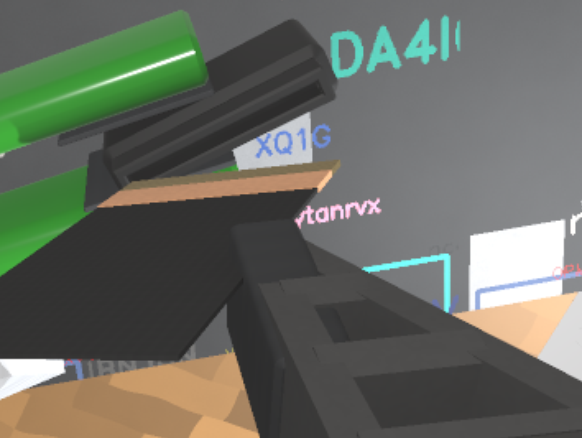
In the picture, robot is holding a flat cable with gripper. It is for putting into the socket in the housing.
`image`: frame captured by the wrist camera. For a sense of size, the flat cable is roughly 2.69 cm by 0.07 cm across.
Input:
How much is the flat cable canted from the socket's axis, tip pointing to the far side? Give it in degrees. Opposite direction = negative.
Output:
11.2
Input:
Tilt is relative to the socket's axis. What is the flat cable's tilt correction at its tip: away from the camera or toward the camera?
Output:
The tip needs 11.2° toward the camera.
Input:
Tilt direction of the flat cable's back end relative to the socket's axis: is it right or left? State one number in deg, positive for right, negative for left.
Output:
-23.7
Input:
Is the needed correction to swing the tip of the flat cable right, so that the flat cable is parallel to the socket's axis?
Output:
No
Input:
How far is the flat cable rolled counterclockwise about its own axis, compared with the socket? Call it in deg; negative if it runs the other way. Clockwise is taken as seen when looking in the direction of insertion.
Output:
-13.3
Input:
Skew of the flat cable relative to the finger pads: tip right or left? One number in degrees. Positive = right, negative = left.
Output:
31.0
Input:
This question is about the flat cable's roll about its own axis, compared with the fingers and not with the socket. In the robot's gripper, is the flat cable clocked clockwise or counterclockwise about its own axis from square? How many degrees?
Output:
Counterclockwise, 9.4°
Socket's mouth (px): [222, 136]
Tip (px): [230, 174]
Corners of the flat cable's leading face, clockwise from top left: [135, 181], [336, 159], [337, 165], [136, 186]
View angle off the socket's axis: 20.2°
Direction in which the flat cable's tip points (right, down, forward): [0.47, -0.34, 0.82]
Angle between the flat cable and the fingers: 34.7°
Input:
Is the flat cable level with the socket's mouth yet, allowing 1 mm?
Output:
No
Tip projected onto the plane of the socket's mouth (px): [220, 141]
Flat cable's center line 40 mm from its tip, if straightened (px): [285, 358]
